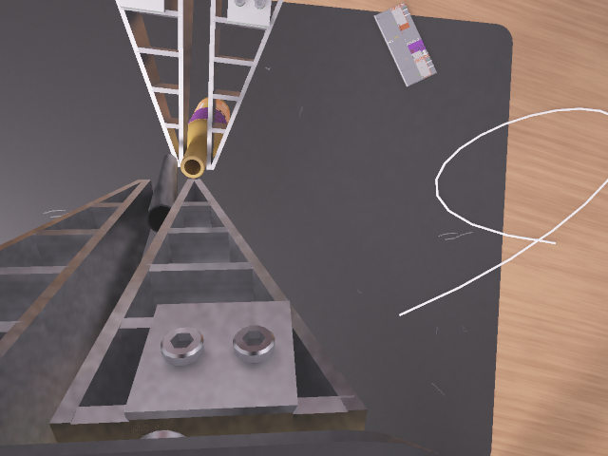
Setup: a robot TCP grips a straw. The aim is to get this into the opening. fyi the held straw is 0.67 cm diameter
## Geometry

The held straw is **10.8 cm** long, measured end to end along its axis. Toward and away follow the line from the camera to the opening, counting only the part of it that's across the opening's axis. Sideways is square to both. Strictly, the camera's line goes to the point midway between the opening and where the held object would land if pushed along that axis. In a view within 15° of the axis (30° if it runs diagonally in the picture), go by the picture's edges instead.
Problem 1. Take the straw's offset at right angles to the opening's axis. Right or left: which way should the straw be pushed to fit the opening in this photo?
It should be pushed to the right.

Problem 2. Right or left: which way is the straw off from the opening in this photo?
It's off to the left.

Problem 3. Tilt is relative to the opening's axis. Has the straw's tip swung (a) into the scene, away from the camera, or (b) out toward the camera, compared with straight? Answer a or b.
a

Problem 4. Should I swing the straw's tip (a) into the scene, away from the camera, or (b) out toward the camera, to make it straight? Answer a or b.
b

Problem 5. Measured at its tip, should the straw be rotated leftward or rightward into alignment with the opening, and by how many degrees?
Rightward, 3°

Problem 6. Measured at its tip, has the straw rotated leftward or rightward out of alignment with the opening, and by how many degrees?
Leftward, 3°

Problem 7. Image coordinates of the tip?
(169, 161)

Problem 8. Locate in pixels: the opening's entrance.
(192, 167)

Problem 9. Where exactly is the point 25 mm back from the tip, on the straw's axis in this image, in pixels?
(168, 169)

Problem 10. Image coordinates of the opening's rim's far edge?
(189, 174)

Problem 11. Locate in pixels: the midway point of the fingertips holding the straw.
(171, 195)

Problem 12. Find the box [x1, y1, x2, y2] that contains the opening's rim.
[184, 159, 200, 174]

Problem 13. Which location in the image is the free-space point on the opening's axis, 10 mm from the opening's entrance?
(189, 175)

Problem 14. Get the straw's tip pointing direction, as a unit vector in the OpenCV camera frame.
[-0.25, -0.27, 0.93]

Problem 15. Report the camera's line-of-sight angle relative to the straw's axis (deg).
7

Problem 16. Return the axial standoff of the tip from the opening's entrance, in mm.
1.1

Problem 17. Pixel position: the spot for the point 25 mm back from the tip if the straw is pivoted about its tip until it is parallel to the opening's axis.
(158, 183)

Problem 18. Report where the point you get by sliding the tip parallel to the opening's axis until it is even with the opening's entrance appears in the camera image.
(170, 160)
